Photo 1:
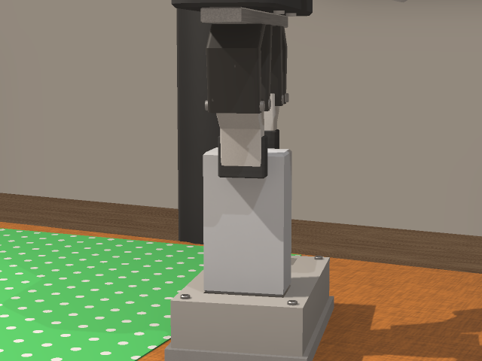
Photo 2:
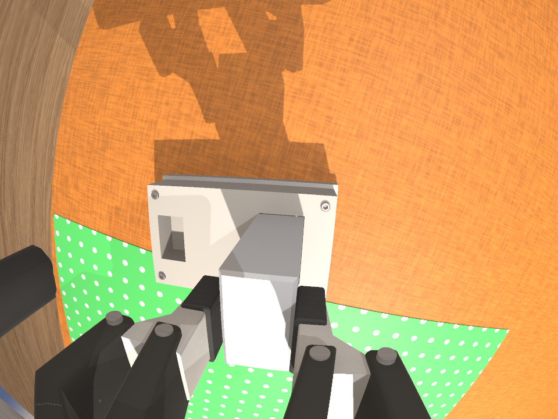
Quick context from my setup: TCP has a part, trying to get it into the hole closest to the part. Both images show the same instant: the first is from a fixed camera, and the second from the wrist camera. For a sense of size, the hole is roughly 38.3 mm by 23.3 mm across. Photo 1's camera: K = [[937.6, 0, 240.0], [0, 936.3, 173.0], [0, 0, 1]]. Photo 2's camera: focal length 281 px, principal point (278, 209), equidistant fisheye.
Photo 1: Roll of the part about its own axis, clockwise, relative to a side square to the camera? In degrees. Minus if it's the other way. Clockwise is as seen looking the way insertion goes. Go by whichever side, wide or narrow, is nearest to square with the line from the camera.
12
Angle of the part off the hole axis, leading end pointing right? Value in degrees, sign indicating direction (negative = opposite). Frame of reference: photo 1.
0
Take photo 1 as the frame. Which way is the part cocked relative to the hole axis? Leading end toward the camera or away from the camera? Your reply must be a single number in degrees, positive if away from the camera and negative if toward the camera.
0
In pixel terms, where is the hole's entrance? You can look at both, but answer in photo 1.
(248, 289)
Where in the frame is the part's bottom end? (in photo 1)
(248, 288)
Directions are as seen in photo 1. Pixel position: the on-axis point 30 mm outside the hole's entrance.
(248, 227)
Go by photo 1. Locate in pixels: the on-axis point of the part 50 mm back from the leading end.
(248, 185)
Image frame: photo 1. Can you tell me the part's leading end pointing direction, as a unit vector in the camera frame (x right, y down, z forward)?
[0.00, 0.99, 0.13]
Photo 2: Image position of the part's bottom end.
(279, 250)
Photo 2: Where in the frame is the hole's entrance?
(279, 249)
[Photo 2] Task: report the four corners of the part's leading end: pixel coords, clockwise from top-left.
(260, 215), (301, 218), (296, 281), (259, 278)
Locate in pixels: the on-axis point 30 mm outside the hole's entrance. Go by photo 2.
(272, 275)
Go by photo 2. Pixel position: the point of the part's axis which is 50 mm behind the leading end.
(264, 300)
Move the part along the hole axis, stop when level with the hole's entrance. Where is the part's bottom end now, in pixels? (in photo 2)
(279, 249)
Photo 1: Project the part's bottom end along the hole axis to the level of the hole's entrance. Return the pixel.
(248, 289)
